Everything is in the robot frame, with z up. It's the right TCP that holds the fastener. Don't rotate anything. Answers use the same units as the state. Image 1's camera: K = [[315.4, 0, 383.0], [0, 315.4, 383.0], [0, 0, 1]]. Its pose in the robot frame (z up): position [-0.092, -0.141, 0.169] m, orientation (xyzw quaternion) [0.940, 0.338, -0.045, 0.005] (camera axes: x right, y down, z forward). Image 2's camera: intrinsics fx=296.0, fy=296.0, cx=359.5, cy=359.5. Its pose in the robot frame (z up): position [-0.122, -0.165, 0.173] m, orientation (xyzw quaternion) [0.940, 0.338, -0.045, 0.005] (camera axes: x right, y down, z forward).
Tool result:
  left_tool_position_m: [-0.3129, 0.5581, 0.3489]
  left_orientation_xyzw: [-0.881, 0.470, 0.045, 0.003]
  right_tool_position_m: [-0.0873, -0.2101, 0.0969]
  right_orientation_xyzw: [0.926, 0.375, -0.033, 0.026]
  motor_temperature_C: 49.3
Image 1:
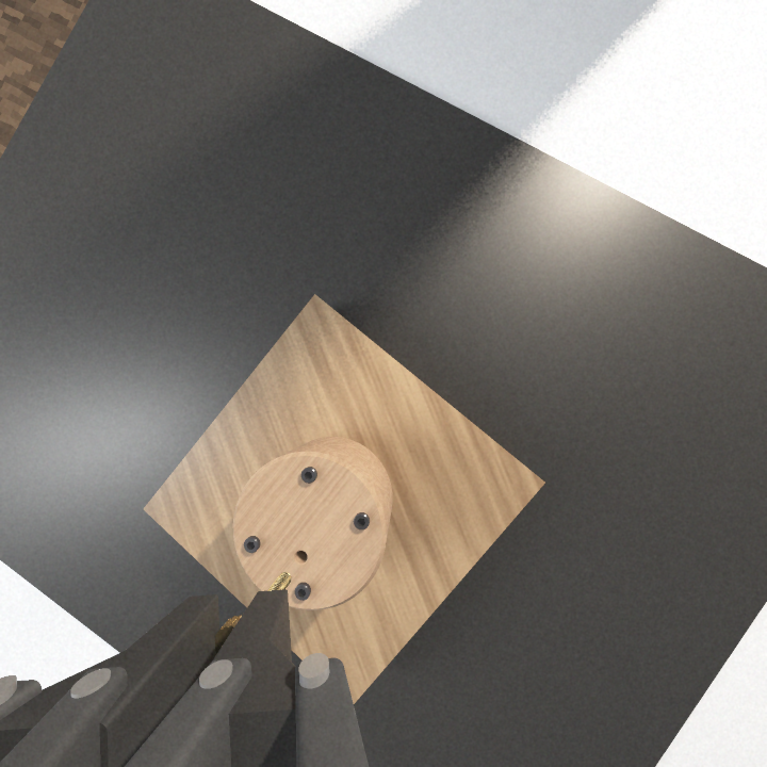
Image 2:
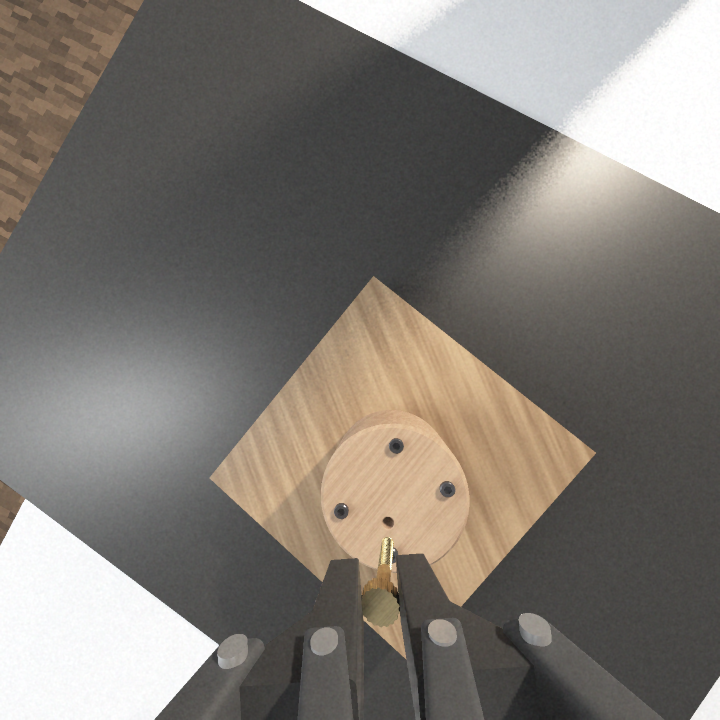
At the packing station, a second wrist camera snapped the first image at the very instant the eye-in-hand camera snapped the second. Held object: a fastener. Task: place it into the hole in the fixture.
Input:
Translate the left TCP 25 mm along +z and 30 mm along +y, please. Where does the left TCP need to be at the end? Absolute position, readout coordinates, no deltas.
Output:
[-0.3129, 0.5881, 0.3739]

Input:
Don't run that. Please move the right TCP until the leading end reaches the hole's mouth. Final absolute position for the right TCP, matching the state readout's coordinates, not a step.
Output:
[-0.0868, -0.2104, 0.0841]
